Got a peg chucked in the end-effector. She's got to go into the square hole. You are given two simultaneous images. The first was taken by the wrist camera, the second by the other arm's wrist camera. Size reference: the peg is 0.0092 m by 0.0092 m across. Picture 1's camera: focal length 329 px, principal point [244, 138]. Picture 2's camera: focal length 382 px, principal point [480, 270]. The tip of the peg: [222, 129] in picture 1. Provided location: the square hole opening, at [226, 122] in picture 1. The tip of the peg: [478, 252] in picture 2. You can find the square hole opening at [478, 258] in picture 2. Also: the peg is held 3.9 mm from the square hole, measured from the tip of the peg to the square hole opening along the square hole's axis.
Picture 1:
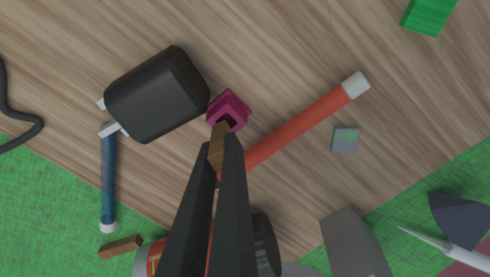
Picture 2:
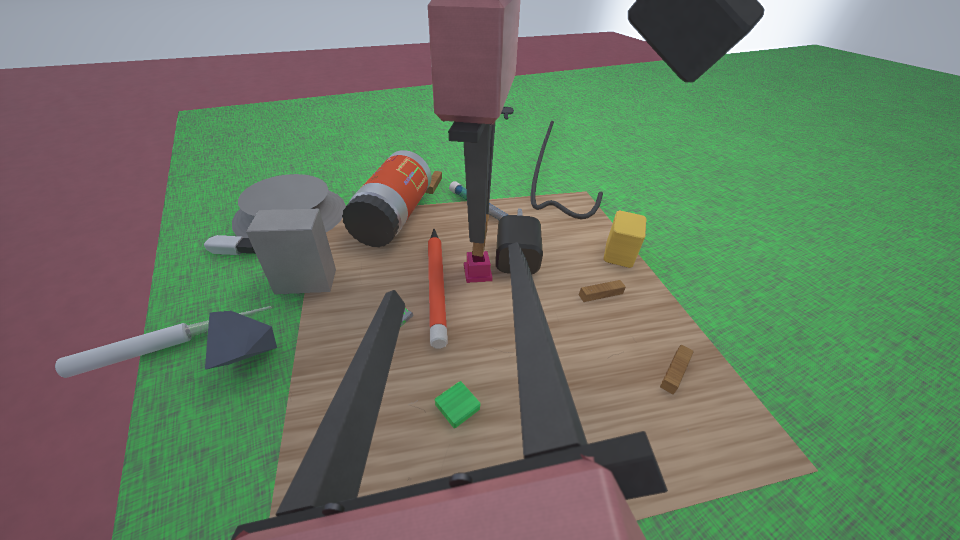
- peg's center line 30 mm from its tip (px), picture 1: [219, 154]
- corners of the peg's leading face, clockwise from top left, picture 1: [211, 125], [225, 119], [232, 132], [218, 138]
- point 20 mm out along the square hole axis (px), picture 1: [224, 140]
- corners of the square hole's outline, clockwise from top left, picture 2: [471, 254], [483, 253], [485, 261], [473, 262]
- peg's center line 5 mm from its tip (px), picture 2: [478, 247]
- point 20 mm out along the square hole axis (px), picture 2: [479, 238]
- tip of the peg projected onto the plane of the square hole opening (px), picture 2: [477, 255]
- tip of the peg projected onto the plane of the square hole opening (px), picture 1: [222, 125]
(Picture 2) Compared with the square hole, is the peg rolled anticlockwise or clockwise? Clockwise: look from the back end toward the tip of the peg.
clockwise
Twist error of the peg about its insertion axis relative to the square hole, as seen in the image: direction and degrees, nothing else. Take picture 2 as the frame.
clockwise 17.3°
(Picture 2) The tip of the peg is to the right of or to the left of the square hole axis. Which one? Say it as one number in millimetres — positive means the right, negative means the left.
-0.6
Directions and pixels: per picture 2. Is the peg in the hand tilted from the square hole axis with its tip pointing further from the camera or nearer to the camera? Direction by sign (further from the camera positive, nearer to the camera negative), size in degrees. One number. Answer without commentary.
3.5
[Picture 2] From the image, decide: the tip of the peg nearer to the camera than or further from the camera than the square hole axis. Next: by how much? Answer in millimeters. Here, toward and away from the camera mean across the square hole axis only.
further, 3.1 mm
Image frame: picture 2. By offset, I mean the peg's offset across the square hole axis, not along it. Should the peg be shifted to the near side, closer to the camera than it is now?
Yes
